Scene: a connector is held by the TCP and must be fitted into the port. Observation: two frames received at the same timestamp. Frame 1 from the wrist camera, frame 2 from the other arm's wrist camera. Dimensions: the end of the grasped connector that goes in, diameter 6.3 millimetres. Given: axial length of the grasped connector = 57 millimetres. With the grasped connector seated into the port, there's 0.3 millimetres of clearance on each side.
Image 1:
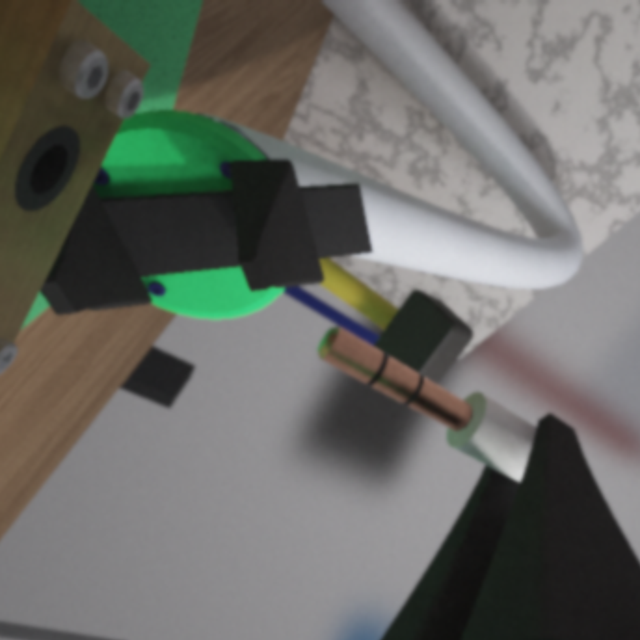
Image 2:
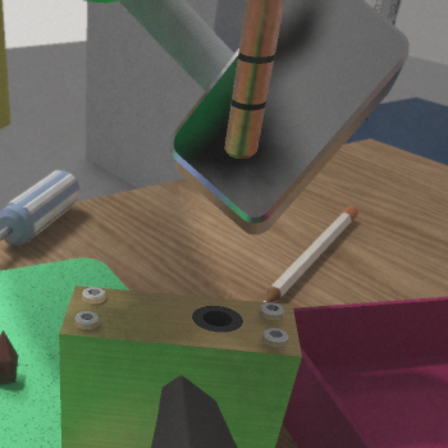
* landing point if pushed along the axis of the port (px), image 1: (38, 176)
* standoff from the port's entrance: 35.9 mm
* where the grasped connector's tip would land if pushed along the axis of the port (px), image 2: (212, 315)
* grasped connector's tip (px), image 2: (240, 154)
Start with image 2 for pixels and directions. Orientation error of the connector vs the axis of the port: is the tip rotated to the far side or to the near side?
far side
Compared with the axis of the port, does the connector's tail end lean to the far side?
no
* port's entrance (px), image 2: (217, 318)
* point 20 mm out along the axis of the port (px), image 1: (224, 271)
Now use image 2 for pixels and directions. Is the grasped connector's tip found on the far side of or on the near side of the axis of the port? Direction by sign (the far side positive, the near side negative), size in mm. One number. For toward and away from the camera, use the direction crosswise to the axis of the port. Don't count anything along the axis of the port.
+1.4
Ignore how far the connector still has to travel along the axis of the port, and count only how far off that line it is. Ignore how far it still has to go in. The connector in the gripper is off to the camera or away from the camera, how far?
Away from the camera, 1.4 mm.
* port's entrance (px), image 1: (49, 169)
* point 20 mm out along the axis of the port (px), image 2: (232, 236)
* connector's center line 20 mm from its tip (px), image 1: (425, 396)
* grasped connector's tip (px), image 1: (324, 339)
